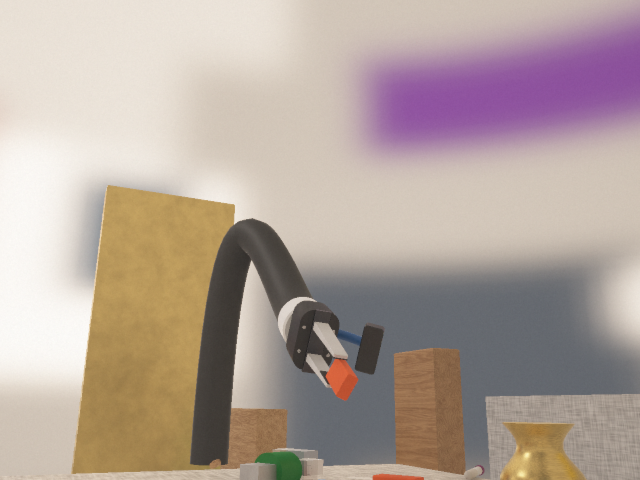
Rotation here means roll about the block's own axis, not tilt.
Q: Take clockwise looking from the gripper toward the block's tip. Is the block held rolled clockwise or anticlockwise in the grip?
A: anticlockwise
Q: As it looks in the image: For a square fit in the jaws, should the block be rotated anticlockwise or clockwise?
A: anticlockwise
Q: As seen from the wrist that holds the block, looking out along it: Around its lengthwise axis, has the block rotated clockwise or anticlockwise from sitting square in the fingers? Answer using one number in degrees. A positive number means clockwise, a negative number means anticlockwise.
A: -17
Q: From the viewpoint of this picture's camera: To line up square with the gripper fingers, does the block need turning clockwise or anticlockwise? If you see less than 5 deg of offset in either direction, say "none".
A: anticlockwise
